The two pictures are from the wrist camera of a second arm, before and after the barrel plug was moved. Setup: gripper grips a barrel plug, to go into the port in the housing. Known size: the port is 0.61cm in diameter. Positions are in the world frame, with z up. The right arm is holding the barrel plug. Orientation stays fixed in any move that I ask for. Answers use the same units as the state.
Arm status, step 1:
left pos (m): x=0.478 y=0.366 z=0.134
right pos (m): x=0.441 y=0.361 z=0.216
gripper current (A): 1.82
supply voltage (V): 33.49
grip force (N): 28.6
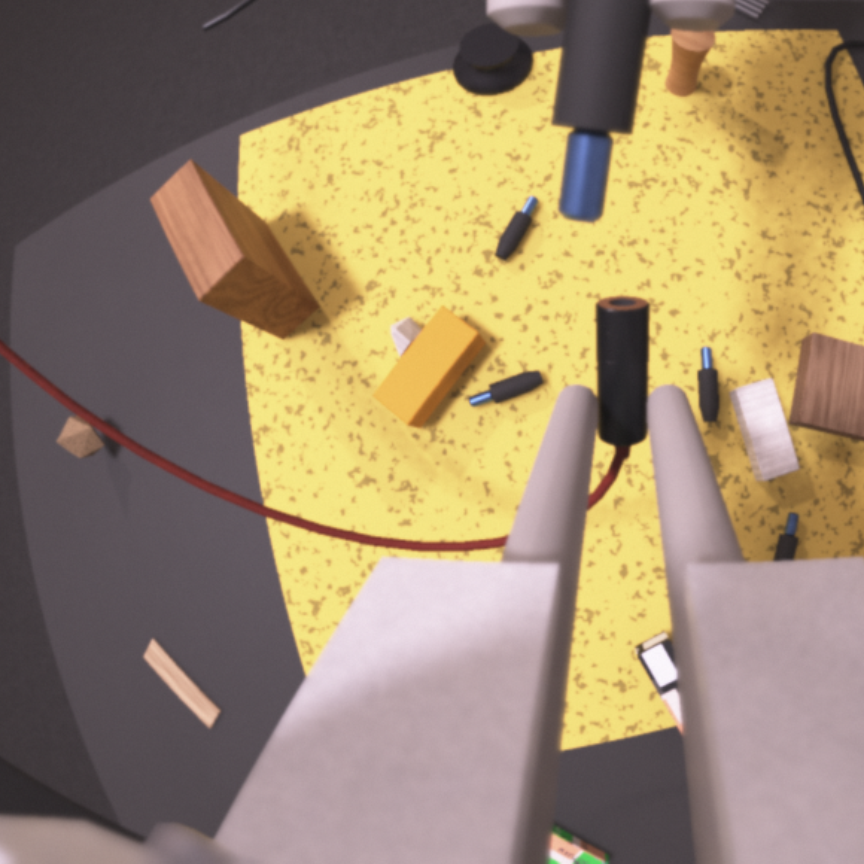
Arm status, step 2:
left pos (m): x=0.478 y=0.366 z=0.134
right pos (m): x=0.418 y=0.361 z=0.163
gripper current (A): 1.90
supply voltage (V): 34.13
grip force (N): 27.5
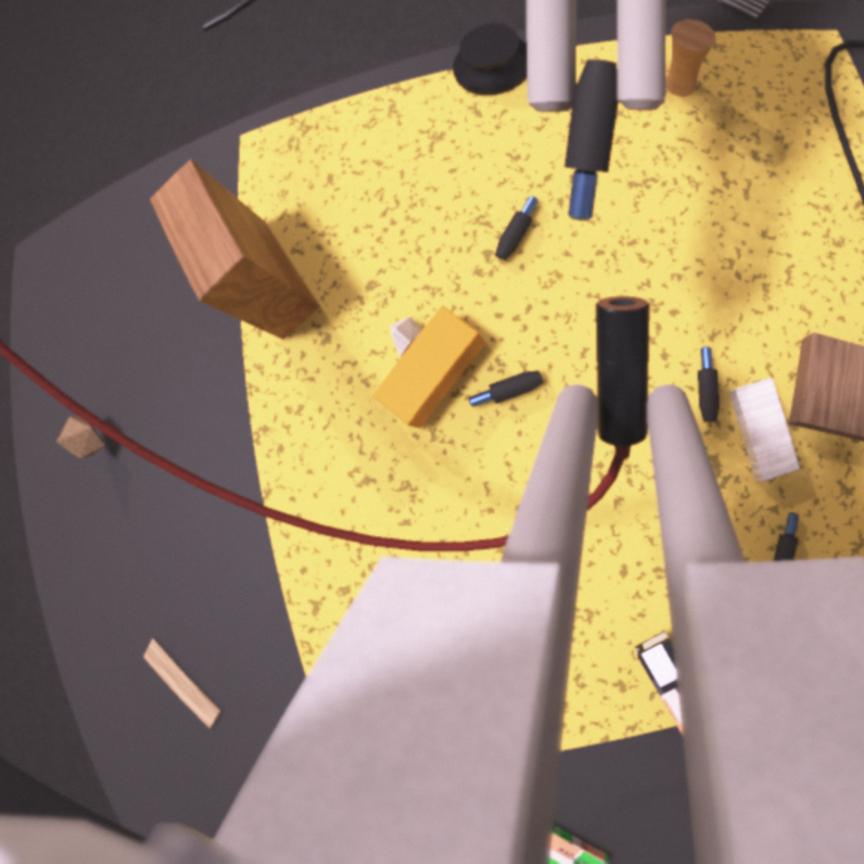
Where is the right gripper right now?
x=0.418 y=0.361 z=0.163

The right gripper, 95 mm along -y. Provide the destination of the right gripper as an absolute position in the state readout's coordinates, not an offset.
x=0.418 y=0.266 z=0.163

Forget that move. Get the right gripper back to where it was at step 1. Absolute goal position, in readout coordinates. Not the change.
x=0.441 y=0.361 z=0.216
